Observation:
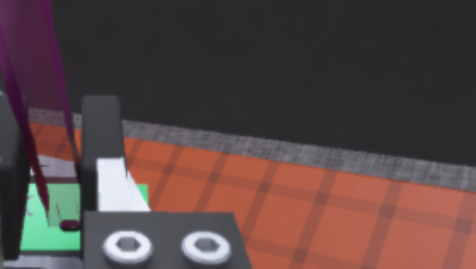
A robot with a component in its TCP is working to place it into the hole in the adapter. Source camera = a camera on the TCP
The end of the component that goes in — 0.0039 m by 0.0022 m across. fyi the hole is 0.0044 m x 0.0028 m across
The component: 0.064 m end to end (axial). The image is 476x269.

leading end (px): (70, 222)
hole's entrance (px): (70, 226)
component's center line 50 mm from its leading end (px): (29, 56)
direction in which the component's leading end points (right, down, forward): [0.09, 0.57, 0.82]
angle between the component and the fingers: 63 degrees
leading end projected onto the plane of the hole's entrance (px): (71, 233)
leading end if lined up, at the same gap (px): (70, 214)
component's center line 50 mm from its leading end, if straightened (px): (68, 45)

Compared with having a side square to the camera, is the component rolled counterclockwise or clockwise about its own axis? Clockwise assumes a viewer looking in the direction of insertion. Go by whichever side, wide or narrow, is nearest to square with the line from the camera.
clockwise

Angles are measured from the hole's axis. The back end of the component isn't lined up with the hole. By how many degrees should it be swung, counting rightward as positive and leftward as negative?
+6°

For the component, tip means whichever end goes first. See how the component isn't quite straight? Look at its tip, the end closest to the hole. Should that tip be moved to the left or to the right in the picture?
Left

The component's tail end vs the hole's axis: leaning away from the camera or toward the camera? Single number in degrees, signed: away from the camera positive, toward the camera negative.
-2

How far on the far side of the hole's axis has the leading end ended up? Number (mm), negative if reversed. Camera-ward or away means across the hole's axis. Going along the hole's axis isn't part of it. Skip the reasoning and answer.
-1.7
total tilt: 6 degrees
